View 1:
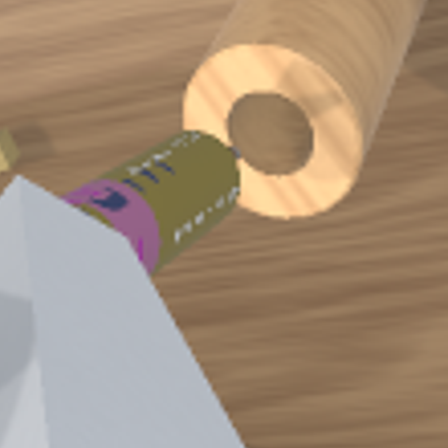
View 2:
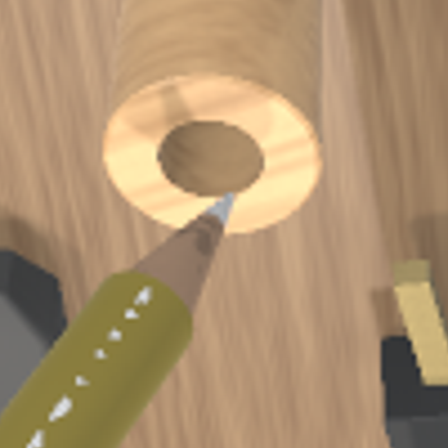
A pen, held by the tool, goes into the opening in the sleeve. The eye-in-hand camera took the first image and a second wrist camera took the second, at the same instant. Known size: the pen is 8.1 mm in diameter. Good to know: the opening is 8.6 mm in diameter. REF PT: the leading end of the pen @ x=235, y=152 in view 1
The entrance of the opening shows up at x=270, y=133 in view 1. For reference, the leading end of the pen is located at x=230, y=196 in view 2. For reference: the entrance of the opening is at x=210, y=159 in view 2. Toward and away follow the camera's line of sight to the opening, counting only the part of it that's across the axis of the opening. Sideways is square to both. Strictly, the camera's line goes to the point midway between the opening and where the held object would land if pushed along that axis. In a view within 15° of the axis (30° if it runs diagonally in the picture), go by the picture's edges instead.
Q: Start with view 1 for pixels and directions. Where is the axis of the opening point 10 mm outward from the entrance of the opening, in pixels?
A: x=244, y=185

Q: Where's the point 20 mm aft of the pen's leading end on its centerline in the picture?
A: x=190, y=182

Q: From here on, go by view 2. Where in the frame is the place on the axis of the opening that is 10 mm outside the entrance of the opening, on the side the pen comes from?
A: x=204, y=242

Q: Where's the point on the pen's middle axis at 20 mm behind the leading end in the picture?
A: x=131, y=332

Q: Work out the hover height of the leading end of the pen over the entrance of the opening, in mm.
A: 0.3

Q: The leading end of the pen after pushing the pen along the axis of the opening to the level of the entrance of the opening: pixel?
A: x=230, y=194

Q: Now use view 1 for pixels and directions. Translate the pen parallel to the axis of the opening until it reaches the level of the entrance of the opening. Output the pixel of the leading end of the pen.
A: x=236, y=150

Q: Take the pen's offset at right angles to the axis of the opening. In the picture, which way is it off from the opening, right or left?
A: left

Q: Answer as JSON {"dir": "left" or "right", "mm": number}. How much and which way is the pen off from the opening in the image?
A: {"dir": "left", "mm": 2.1}

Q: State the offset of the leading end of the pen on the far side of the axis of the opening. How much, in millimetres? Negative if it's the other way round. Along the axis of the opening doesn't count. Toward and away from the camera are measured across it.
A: +3.6

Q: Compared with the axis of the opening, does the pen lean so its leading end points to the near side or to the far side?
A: Far side

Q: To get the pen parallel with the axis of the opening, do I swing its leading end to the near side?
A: Yes
